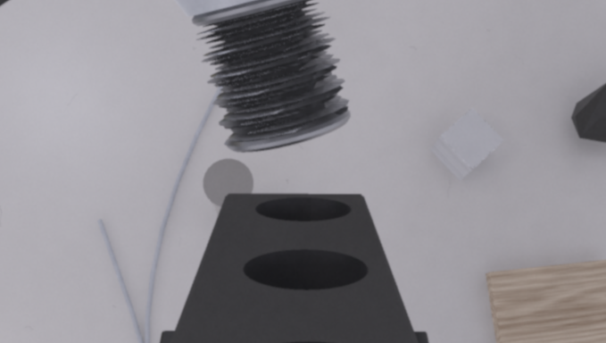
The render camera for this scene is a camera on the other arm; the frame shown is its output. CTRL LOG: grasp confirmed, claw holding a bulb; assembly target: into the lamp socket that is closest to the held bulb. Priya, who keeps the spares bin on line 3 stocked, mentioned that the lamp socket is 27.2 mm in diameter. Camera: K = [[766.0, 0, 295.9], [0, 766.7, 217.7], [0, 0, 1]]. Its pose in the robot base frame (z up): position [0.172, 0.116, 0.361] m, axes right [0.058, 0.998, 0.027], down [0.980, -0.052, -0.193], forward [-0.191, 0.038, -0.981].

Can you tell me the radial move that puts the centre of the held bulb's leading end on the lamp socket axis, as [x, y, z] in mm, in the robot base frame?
[-3.8, 4.0, -8.2]
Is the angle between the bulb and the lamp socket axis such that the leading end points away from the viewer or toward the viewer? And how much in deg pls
away, 2°
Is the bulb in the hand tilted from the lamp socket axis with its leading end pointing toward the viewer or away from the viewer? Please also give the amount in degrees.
away, 2°
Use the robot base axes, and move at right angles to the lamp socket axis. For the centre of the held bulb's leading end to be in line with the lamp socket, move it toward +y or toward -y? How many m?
+y, 0.0040 m
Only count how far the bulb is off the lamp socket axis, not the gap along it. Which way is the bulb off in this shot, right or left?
It's off to the left.
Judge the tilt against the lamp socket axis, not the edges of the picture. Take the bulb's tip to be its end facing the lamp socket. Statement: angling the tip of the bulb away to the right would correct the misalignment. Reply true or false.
false
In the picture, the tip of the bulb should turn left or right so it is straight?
left
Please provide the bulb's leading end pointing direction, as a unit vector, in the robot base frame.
[0.87, 0.20, -0.45]
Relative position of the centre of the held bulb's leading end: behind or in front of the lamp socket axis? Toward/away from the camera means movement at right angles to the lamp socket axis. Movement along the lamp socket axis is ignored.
in front
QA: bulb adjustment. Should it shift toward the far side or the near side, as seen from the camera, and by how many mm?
Far side, 9.2 mm
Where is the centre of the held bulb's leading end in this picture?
[289, 133]
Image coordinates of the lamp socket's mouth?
[305, 268]
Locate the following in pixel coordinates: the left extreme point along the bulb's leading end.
[231, 147]
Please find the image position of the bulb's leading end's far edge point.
[289, 122]
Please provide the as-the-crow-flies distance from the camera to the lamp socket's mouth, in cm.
16.7 cm
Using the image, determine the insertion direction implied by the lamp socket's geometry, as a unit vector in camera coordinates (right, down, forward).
[0.00, 0.97, 0.26]
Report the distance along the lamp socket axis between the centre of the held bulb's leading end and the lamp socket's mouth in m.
0.0309 m
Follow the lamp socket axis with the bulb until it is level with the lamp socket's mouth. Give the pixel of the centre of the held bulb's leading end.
[289, 282]
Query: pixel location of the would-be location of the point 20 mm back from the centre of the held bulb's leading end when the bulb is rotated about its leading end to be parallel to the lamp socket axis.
[289, 28]
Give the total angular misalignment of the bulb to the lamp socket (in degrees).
14°
